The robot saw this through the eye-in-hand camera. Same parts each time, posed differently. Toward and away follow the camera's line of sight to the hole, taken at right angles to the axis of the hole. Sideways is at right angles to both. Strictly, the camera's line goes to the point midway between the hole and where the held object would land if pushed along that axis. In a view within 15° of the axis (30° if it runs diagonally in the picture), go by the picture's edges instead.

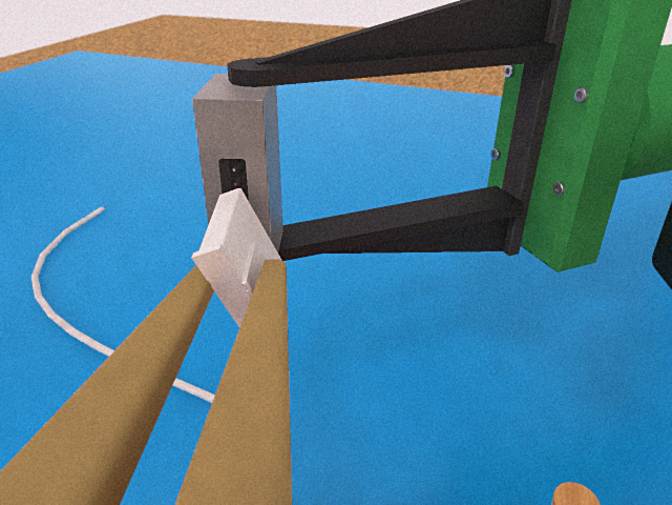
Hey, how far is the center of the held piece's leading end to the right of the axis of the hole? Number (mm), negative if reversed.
6.8

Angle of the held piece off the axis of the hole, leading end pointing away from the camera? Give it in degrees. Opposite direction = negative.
-4

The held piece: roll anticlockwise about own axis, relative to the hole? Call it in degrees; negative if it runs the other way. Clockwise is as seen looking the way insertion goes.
22

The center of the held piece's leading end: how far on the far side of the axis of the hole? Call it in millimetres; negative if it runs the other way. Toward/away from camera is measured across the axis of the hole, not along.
3.9
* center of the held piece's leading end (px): (253, 231)
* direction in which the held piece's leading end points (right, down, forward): [0.01, -0.58, 0.81]
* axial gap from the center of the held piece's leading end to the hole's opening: 2.9 mm

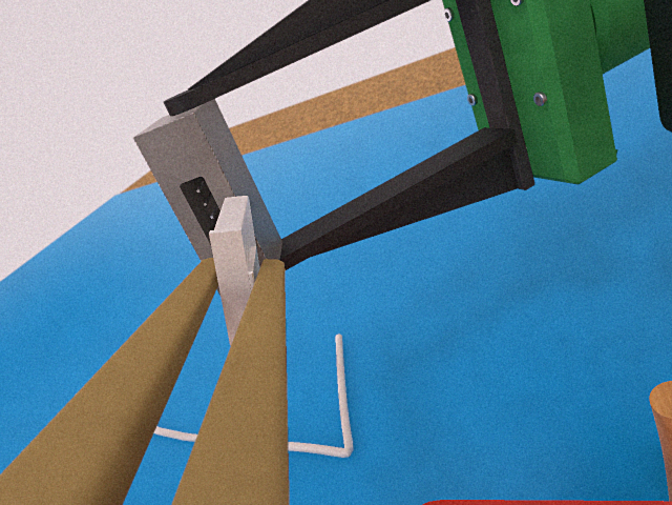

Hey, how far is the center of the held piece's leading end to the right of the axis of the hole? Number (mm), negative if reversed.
9.6

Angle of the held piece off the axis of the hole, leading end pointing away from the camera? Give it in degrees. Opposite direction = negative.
3

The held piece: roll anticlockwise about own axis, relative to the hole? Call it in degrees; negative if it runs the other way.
-17

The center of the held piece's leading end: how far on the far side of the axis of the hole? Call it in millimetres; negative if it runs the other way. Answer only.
1.2
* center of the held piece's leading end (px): (244, 243)
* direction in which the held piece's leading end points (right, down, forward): [-0.09, -0.39, 0.92]
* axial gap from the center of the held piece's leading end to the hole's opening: 1.0 mm

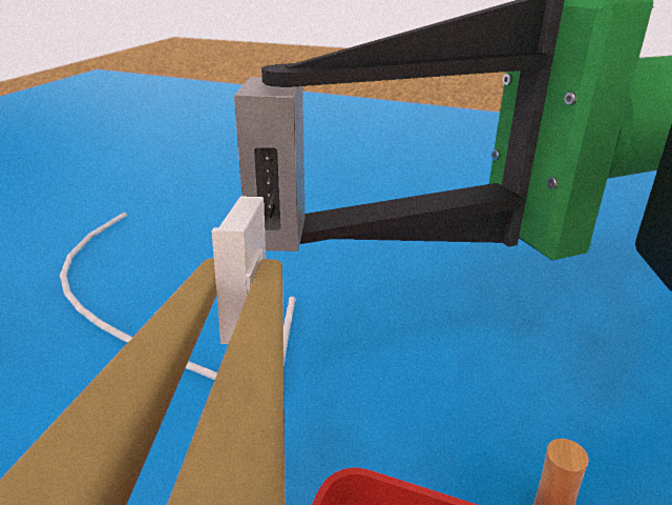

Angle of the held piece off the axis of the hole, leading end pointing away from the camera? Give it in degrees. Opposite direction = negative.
6

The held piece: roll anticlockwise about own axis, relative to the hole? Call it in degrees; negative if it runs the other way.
0

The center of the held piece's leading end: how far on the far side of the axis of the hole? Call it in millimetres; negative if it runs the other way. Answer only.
5.1
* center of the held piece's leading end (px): (254, 243)
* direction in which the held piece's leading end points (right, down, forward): [0.03, -0.38, 0.92]
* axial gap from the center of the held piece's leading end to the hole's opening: 26.6 mm

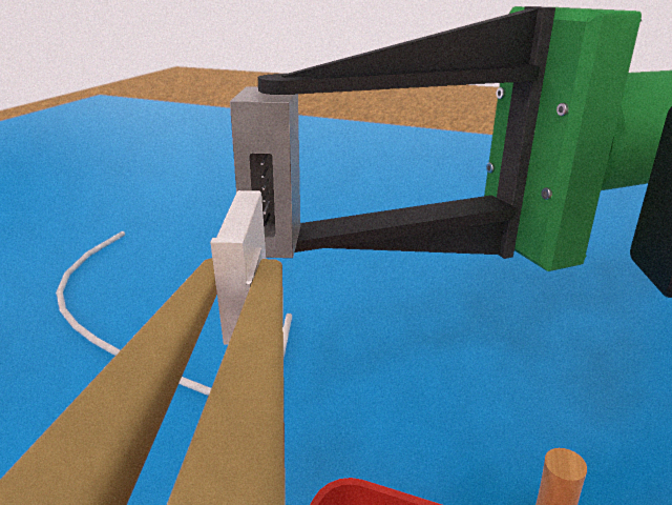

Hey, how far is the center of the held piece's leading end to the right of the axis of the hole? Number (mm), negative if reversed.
2.0

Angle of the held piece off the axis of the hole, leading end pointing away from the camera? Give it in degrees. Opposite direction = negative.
-5

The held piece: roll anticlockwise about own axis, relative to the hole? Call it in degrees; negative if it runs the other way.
0

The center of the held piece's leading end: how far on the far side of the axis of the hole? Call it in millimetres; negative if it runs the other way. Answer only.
1.5
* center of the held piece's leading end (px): (252, 235)
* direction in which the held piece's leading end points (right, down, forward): [0.03, -0.51, 0.86]
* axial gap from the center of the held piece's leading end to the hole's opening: 26.3 mm

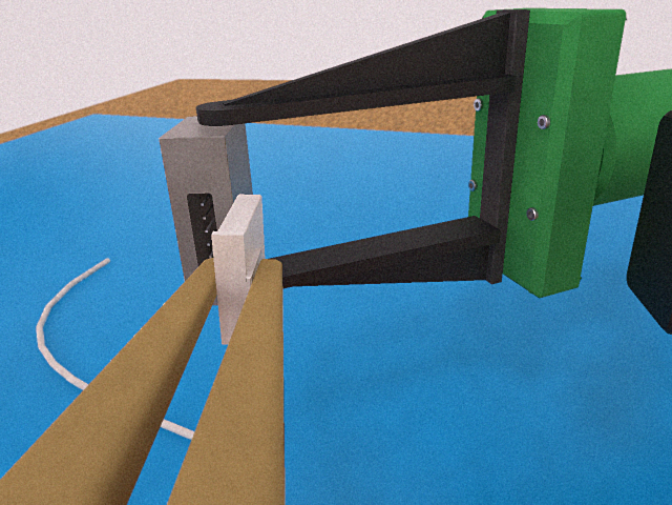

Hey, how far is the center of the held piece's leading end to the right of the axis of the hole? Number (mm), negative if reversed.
11.8

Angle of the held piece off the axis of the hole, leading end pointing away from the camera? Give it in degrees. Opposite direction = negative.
0

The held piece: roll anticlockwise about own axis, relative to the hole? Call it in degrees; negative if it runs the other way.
-3

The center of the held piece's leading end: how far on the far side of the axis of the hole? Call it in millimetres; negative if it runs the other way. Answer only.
-8.0
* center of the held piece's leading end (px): (252, 240)
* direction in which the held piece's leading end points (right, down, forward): [0.02, -0.43, 0.90]
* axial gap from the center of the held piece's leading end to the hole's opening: 2.9 mm

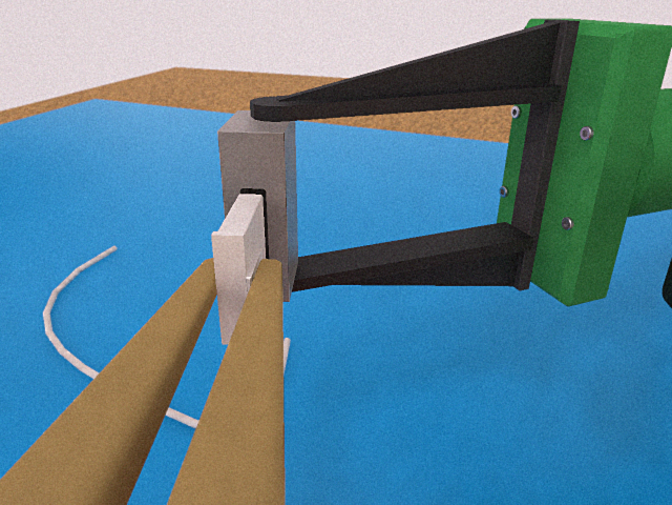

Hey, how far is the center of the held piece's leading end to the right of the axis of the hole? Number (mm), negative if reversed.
0.0

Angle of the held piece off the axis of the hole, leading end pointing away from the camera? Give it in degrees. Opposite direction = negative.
0

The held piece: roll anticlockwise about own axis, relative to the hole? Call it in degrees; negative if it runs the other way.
0

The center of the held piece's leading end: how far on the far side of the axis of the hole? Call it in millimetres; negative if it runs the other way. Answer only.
0.0
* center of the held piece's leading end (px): (253, 240)
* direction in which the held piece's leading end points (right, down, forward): [0.03, -0.43, 0.90]
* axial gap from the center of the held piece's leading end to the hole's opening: 3.5 mm
